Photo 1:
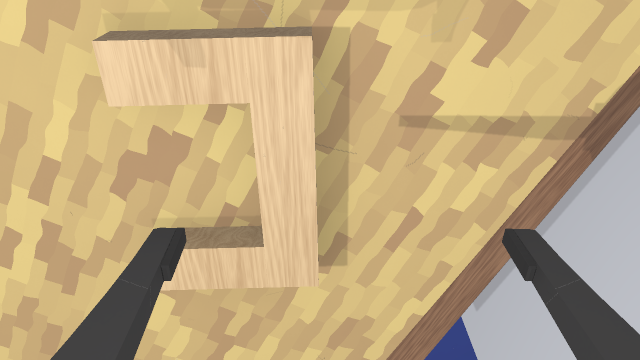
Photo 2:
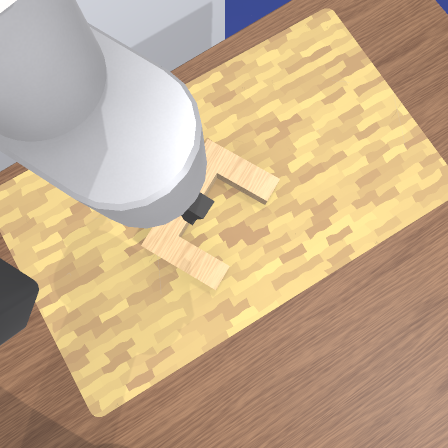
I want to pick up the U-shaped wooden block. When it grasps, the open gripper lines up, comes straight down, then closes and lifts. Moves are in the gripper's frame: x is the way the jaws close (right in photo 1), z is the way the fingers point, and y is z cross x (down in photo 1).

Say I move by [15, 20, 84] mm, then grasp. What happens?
A finger hits the U-shaped wooden block on the way in.

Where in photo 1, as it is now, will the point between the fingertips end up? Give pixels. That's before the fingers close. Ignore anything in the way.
[364, 160]

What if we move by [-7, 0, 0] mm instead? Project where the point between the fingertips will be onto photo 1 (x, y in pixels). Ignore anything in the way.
[319, 234]

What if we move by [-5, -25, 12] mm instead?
[327, 130]
